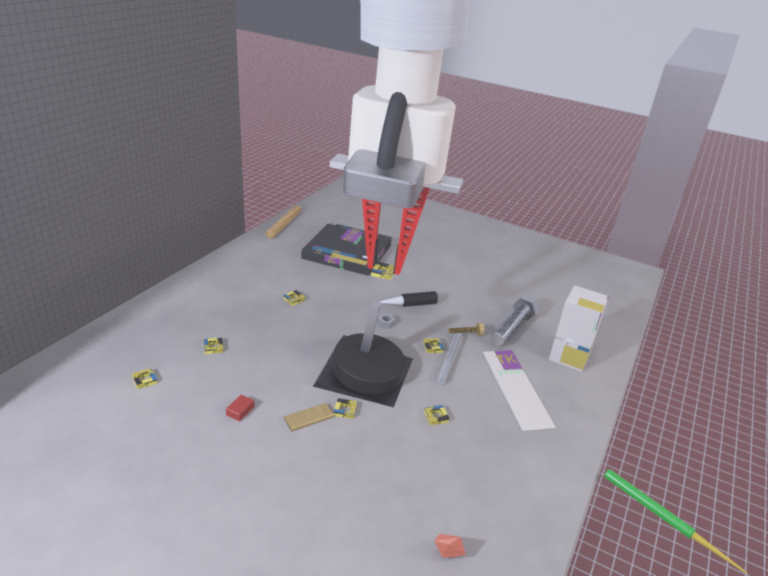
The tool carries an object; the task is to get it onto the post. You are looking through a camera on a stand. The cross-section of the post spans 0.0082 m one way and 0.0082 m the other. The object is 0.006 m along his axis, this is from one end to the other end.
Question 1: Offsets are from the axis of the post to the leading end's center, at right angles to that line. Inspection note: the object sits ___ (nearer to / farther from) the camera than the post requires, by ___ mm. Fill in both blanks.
Farther from, 3.0 mm
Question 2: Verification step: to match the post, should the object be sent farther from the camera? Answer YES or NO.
NO
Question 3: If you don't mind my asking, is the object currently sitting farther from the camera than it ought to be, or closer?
farther
